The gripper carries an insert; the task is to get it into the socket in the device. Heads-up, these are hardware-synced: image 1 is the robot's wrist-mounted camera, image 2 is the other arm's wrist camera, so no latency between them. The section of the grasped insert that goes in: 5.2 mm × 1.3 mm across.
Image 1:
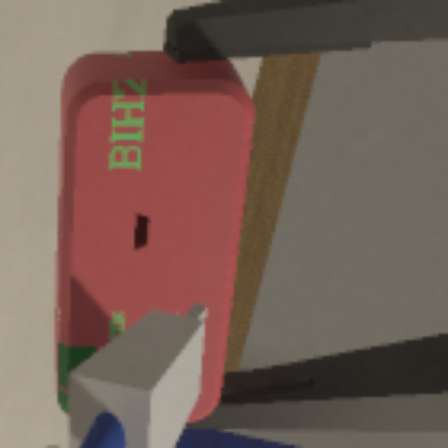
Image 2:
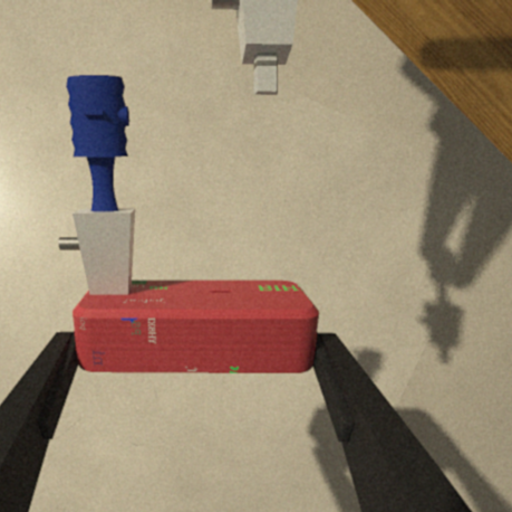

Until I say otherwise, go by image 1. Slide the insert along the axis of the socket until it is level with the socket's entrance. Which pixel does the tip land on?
(159, 179)
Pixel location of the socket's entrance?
(141, 231)
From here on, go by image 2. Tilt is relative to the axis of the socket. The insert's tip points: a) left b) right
b
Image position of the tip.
(266, 93)
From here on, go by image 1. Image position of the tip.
(200, 321)
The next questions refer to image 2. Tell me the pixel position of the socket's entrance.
(220, 291)
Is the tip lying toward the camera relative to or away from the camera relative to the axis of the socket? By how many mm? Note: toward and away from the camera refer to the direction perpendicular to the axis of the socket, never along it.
1.4 mm toward
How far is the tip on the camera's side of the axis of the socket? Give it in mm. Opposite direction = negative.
+1.4
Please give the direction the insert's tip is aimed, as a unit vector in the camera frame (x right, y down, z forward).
[-0.01, 1.00, -0.07]
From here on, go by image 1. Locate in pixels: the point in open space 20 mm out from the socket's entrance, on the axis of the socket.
(154, 289)
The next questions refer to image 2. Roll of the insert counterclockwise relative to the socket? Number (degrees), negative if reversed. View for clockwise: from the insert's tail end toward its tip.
+2
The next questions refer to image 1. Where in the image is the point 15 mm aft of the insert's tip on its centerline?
(156, 377)
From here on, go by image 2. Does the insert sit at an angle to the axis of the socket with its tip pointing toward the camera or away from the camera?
toward
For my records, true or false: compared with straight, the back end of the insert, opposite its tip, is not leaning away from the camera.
False
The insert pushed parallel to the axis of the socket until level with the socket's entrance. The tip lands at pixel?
(254, 293)
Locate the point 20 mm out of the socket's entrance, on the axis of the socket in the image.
(222, 213)
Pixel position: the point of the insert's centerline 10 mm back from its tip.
(266, 49)
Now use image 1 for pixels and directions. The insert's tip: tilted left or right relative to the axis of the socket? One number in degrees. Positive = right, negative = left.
+25
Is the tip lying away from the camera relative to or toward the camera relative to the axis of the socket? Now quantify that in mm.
7.6 mm toward
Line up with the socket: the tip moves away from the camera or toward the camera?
away
